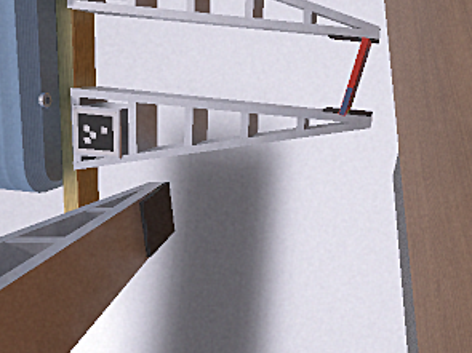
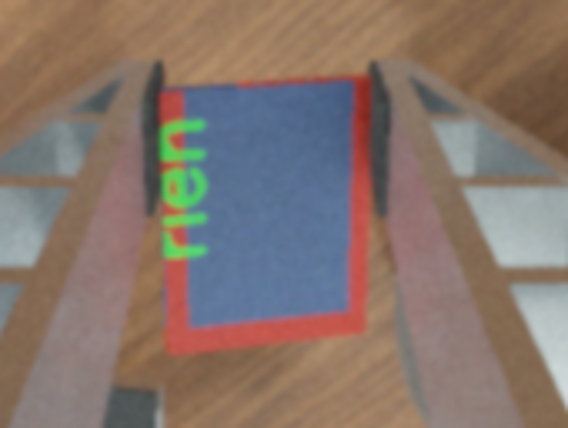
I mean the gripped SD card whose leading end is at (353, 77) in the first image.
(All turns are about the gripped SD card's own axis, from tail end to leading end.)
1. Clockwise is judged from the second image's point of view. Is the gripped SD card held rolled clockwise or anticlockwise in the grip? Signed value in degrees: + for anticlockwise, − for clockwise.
13.0

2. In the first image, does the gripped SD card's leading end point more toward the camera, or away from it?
toward

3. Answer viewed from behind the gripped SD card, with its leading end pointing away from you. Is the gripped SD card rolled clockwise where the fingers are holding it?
no

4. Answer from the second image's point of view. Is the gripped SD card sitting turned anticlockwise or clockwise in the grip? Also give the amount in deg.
13.0° anticlockwise
